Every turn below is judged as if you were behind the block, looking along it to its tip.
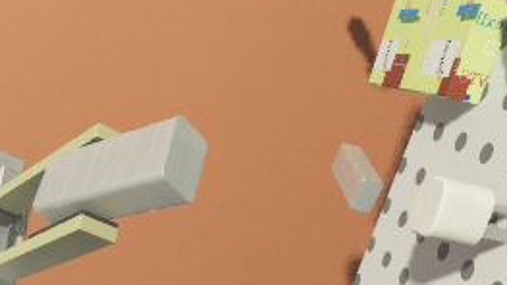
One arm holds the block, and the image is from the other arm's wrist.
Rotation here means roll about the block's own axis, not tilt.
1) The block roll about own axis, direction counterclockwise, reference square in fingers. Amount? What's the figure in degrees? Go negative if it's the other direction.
9
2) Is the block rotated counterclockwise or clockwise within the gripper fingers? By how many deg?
Counterclockwise, 9°
